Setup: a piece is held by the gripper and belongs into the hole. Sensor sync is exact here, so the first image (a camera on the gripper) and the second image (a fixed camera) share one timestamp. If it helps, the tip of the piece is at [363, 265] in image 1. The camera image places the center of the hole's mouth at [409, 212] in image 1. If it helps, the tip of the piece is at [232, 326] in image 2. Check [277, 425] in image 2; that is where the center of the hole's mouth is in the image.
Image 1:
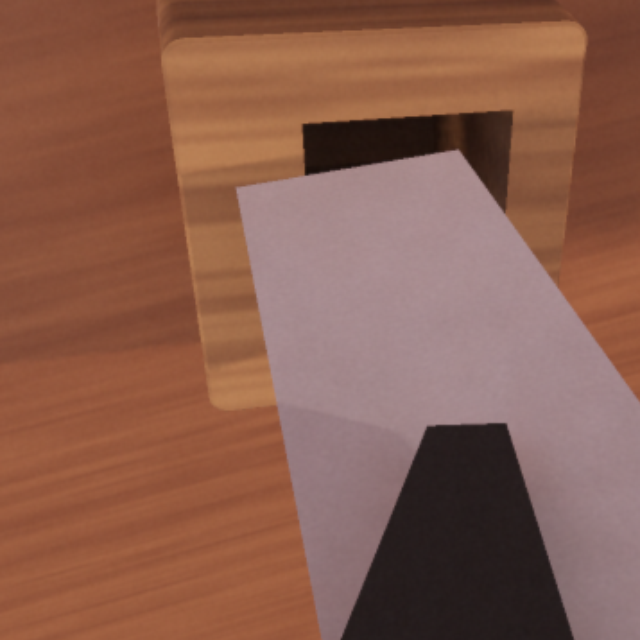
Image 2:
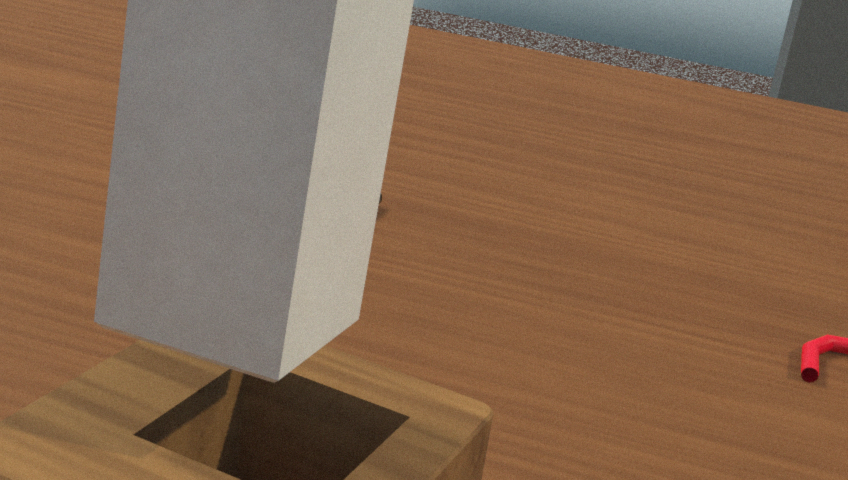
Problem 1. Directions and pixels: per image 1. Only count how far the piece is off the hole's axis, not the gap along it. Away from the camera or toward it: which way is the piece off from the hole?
toward
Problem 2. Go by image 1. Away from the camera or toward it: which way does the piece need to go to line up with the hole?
away
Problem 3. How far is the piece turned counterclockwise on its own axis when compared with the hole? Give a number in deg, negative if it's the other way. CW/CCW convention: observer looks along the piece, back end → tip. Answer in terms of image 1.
5.7
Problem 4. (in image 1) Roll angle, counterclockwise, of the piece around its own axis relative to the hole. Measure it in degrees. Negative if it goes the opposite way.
5.7
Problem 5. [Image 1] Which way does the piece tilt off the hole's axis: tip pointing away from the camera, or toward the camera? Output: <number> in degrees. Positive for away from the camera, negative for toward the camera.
5.8
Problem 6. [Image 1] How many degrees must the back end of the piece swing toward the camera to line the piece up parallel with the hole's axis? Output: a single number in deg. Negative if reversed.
-5.8
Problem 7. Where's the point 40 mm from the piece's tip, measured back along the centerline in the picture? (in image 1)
[414, 395]
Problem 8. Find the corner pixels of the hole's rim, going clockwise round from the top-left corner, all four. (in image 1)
[301, 123], [513, 109], [500, 287], [312, 307]
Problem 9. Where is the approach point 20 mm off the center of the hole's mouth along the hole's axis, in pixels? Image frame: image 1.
[434, 271]
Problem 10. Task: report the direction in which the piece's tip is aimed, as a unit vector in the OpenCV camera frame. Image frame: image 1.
[-0.26, -0.53, 0.81]
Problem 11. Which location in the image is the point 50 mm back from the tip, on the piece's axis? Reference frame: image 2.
[270, 52]
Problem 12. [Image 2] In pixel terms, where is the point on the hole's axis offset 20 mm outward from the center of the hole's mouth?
[287, 327]
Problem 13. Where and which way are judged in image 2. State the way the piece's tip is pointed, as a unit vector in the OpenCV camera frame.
[-0.17, 0.94, 0.29]
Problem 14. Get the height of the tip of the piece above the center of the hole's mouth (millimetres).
16.3 mm
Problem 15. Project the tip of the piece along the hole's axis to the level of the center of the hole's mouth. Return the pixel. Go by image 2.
[225, 405]
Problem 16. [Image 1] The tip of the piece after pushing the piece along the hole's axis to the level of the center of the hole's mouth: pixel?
[346, 217]
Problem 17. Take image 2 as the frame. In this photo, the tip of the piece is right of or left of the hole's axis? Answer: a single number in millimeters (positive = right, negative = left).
-9.7
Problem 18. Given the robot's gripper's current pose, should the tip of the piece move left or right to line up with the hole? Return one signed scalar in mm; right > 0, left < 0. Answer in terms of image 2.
9.7
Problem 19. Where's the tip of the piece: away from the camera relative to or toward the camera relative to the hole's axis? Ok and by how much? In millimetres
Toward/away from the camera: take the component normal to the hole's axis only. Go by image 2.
Away, 5.7 mm
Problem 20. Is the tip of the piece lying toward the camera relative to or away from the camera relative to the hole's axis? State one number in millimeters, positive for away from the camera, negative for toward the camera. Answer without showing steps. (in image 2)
5.7
